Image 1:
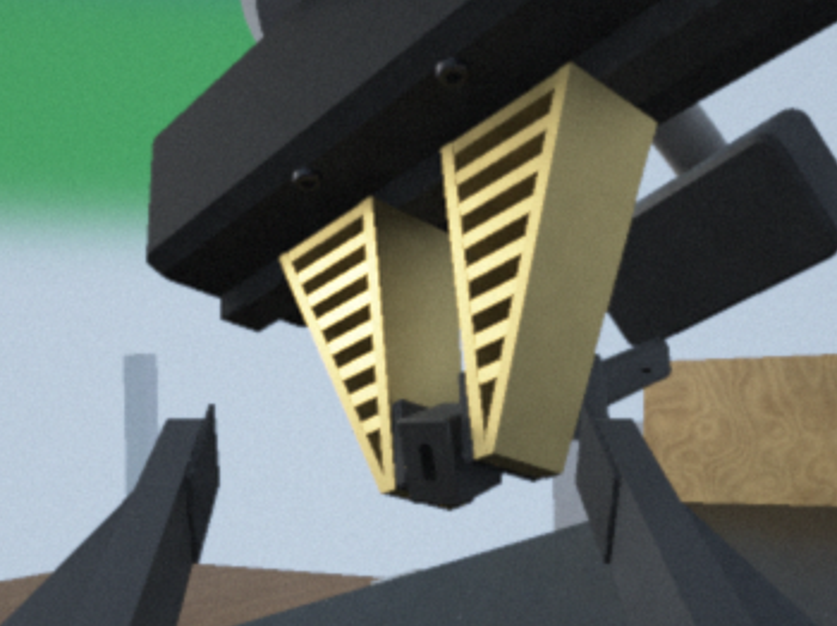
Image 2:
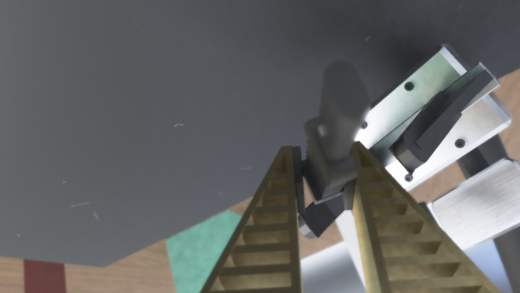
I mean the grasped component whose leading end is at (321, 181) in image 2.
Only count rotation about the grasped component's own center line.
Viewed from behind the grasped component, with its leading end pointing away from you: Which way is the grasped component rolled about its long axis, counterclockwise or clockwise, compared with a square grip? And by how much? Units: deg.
17 degrees counterclockwise

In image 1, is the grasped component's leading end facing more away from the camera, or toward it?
toward

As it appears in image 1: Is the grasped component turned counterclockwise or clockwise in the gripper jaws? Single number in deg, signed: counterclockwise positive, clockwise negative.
-17

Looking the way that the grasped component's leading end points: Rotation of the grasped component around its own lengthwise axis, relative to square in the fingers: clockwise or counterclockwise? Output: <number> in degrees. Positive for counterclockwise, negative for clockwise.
+17

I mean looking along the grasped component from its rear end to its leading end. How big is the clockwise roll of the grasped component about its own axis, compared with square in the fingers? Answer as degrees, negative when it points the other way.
-17
